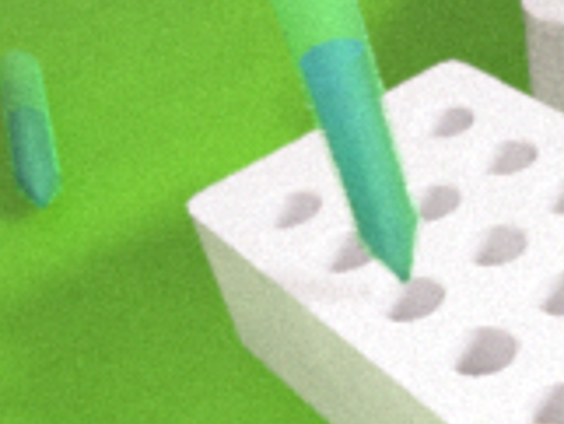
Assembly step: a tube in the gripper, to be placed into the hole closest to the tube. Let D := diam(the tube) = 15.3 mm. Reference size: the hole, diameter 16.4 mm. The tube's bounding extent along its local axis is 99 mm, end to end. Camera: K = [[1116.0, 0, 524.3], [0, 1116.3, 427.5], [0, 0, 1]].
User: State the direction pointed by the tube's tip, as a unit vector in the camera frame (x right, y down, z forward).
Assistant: [0.19, 0.71, 0.68]
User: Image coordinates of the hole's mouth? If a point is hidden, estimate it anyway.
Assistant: [409, 295]
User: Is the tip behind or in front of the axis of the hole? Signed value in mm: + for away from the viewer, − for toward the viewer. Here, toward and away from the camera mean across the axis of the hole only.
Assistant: 0
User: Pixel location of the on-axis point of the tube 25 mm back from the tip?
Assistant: [375, 187]
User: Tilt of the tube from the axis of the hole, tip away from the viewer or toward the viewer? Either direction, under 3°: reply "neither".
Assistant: toward
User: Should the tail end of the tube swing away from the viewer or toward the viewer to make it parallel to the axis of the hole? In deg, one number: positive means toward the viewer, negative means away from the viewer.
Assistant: 4
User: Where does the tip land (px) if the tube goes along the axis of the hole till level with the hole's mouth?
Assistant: [408, 295]
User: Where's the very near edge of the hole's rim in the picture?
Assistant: [414, 318]
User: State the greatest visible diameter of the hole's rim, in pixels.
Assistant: 70
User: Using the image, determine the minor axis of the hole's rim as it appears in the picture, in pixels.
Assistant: 45
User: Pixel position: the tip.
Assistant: [405, 280]
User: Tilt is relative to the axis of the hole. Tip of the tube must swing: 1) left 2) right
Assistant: 1
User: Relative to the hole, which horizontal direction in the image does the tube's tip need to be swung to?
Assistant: Left
